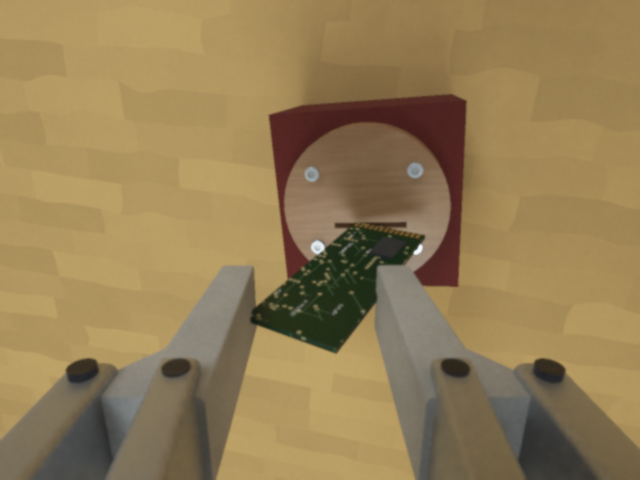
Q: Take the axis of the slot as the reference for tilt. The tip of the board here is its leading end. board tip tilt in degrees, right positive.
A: 18
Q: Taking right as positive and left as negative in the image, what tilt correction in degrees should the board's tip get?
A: -18°
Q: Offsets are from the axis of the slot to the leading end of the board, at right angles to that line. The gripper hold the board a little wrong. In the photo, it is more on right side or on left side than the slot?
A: Right side
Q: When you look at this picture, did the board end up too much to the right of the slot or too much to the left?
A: right
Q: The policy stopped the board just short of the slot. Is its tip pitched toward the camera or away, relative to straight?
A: Its tip is pitched toward the camera.
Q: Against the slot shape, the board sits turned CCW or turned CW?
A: CW
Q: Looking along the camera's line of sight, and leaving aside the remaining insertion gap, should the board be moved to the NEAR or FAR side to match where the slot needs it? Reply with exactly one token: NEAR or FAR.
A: FAR
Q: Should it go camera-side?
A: No.
